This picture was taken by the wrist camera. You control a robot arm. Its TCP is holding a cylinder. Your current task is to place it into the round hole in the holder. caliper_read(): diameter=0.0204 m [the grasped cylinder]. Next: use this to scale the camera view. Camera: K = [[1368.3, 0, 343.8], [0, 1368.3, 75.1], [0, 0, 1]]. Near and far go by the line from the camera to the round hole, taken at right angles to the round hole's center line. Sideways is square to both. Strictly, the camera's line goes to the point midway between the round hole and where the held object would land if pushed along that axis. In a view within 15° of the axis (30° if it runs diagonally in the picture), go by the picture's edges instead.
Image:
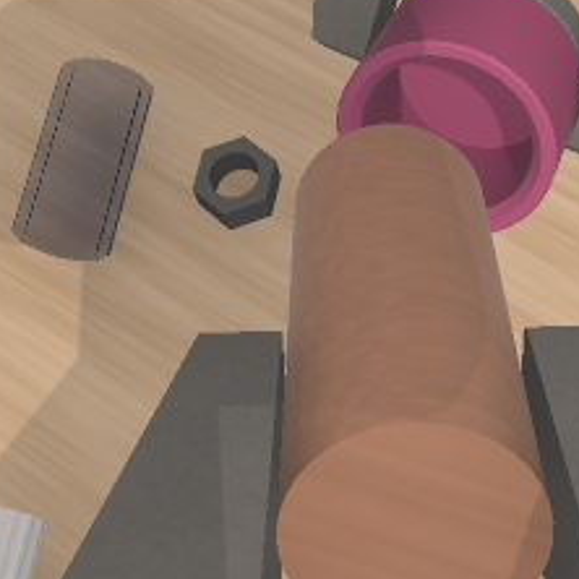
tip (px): (389, 209)
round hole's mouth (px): (442, 143)
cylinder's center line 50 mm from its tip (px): (414, 530)
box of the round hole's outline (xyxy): [358, 65, 530, 218]
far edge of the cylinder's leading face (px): (355, 286)
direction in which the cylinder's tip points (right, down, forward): [-0.01, -0.38, 0.92]
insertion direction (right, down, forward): [0.33, -0.47, 0.82]
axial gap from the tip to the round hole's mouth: 15.1 mm
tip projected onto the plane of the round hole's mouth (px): (428, 138)
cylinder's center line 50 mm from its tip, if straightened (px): (196, 565)
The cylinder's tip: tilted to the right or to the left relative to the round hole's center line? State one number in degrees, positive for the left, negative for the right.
15
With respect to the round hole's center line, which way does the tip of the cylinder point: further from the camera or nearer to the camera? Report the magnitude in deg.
further, 15 degrees
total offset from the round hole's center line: 1.9 mm
